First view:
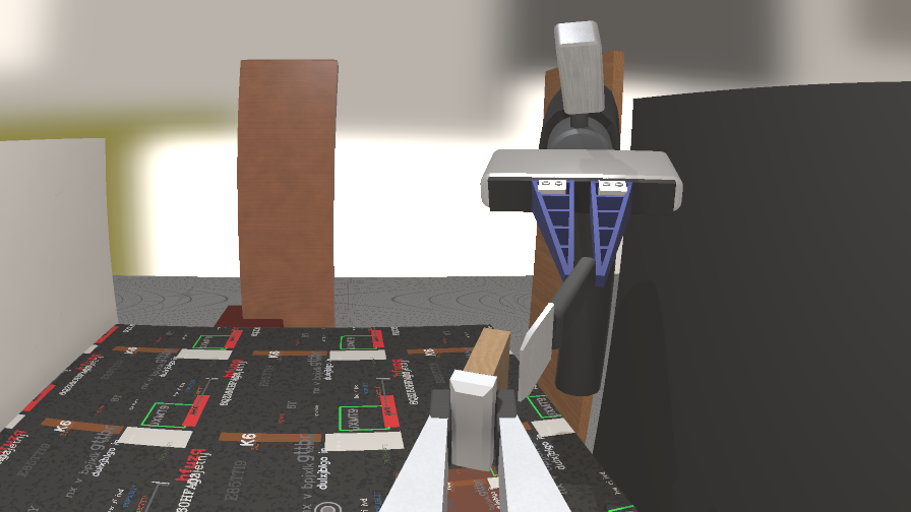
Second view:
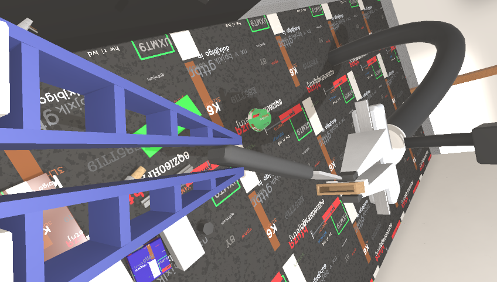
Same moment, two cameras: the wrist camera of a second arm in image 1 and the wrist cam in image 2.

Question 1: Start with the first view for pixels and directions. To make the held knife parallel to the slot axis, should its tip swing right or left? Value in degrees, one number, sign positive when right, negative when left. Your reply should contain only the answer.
9
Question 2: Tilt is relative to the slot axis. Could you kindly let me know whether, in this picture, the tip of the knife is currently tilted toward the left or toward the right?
The tip is tilted toward the left.
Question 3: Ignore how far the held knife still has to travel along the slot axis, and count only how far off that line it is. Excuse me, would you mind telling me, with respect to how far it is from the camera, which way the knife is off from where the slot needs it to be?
Too far from the camera
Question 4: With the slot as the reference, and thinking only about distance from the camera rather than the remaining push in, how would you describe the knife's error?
Further from the camera than the target
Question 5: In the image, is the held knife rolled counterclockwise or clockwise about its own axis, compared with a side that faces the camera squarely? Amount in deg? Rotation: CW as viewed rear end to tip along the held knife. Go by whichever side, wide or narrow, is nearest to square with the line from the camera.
Clockwise, 27 deg
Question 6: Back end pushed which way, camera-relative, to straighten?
Toward the camera.
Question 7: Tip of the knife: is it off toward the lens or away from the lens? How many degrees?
Toward the lens, 4°
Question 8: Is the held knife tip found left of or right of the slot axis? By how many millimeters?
Right, 8.0 mm
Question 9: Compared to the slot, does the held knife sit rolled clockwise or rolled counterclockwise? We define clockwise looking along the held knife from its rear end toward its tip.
Clockwise
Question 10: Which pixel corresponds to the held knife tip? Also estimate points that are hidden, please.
(520, 376)
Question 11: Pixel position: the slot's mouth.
(495, 368)
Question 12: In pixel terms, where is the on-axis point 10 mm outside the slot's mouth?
(503, 350)
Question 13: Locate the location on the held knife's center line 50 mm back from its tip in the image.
(560, 315)
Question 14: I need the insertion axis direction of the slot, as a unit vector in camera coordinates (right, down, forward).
[-0.28, 0.38, -0.88]
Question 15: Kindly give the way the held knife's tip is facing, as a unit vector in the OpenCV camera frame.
[-0.41, 0.26, -0.87]
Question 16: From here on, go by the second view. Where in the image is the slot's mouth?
(335, 189)
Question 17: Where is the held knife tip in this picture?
(329, 178)
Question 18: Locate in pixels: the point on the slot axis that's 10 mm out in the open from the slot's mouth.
(330, 190)
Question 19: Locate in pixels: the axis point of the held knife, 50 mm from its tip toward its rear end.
(288, 169)
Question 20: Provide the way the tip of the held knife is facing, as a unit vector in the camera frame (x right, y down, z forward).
[0.70, 0.21, 0.68]
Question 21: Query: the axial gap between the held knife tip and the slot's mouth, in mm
1.3 mm
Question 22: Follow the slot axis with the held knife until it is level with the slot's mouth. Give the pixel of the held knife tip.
(330, 178)
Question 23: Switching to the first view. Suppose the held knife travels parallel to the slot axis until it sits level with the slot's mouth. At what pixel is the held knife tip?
(519, 379)
